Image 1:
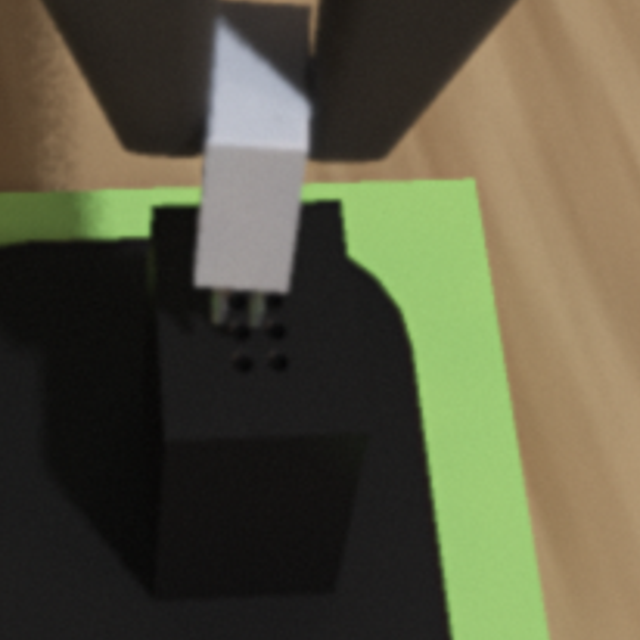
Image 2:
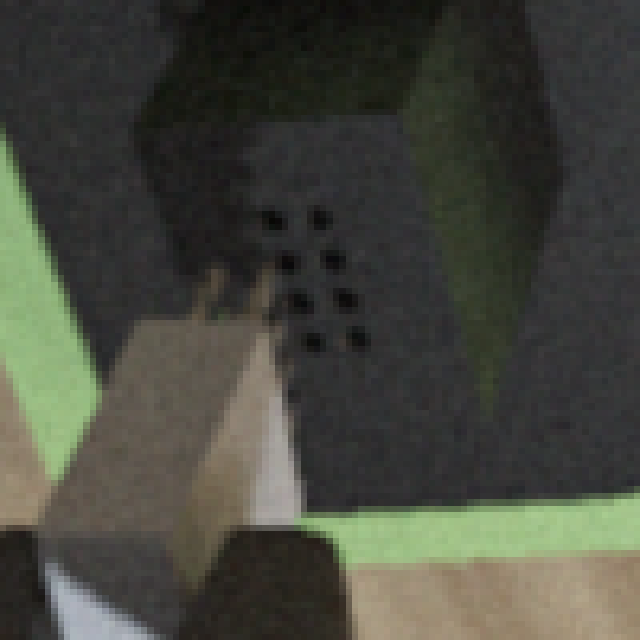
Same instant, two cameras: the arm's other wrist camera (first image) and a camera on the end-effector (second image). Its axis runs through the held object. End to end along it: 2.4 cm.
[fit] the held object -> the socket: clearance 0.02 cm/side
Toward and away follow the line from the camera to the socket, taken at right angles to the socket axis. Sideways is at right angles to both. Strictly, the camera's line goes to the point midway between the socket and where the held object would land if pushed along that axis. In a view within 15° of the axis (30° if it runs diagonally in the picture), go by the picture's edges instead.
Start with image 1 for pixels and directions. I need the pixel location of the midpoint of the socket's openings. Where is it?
[256, 315]
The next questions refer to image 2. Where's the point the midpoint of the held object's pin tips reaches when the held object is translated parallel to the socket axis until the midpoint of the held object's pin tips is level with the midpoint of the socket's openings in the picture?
[283, 279]
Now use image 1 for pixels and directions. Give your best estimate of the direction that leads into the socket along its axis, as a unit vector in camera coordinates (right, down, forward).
[-0.05, 0.61, 0.79]
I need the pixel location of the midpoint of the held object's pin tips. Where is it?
[238, 271]
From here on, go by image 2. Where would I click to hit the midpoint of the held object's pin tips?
[257, 337]
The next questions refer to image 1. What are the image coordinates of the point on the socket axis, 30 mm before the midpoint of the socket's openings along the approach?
[287, 67]
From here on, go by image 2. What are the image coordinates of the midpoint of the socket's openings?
[314, 282]
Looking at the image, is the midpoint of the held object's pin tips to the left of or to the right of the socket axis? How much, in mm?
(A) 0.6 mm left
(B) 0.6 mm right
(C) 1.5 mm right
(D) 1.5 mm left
D
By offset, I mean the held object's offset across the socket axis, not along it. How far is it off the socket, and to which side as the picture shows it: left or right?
1.5 mm to the left
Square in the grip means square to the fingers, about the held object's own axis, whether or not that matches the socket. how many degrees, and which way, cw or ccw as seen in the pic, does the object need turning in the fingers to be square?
3° ccw
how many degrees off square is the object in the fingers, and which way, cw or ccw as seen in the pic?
3° cw
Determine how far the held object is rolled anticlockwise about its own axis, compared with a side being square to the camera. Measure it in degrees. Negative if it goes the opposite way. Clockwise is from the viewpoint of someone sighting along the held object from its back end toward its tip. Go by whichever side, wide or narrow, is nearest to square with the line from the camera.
28
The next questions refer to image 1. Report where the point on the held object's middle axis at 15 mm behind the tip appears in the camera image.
[252, 150]
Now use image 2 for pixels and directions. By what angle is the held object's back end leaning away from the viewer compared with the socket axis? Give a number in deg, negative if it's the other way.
0
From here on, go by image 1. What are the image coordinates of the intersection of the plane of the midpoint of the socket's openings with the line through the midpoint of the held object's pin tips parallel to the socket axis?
[234, 312]
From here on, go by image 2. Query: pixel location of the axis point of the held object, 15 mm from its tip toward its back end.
[178, 513]
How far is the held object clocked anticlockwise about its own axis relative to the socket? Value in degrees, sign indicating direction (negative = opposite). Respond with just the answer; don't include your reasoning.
-7
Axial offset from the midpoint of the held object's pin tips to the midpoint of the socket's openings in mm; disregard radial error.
5.6 mm
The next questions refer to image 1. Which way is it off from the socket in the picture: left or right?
Left
